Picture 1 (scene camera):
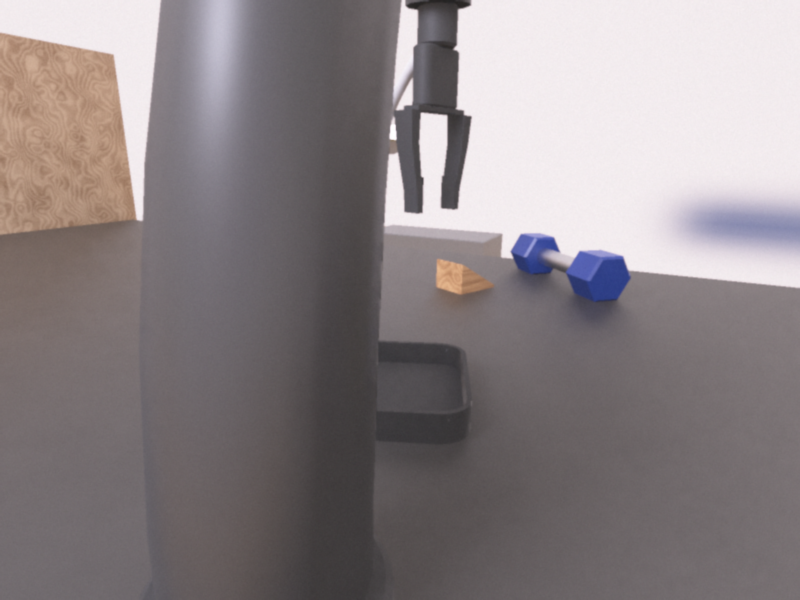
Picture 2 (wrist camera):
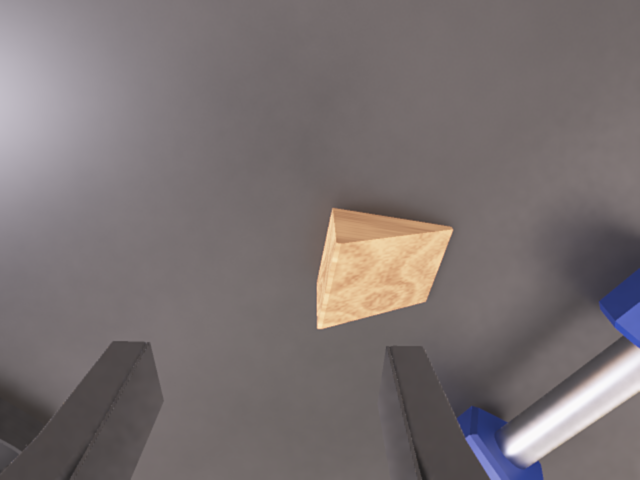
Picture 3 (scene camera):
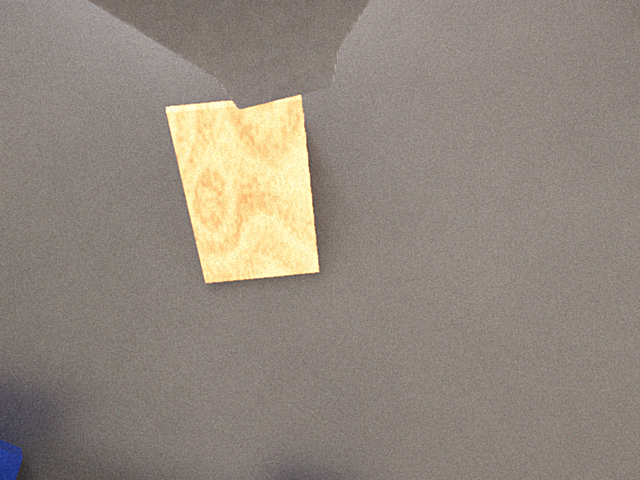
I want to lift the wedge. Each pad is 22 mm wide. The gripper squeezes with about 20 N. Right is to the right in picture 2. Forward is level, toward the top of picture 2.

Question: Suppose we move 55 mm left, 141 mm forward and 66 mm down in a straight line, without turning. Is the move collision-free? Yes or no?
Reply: Yes
